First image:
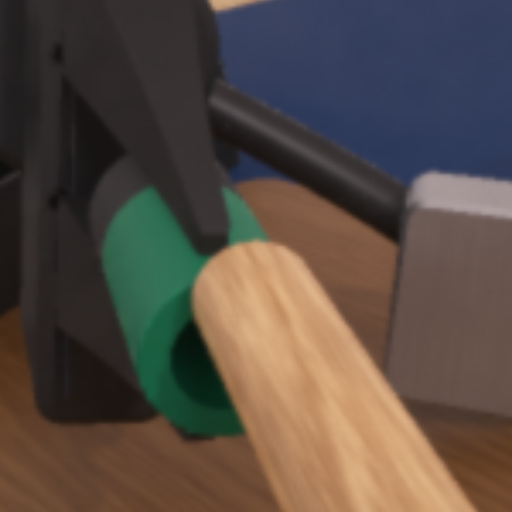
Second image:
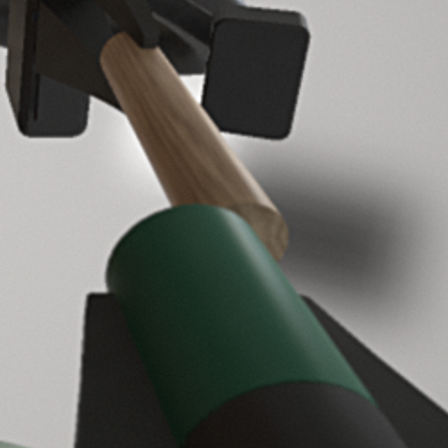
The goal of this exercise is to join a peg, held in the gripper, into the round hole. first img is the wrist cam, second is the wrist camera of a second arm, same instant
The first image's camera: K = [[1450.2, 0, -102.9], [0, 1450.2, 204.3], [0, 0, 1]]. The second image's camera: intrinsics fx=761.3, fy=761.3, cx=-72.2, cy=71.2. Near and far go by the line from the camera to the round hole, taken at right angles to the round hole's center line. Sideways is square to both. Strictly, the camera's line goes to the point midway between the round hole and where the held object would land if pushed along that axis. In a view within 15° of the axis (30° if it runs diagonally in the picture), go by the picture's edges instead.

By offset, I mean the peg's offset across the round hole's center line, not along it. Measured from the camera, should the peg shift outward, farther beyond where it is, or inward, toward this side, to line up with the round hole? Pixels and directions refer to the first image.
Outward
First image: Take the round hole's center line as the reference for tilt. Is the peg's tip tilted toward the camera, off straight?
No.
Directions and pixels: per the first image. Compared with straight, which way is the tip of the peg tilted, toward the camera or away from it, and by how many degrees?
Away from the camera, 2.4°
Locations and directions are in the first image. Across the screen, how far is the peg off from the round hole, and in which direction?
6.7 mm to the right
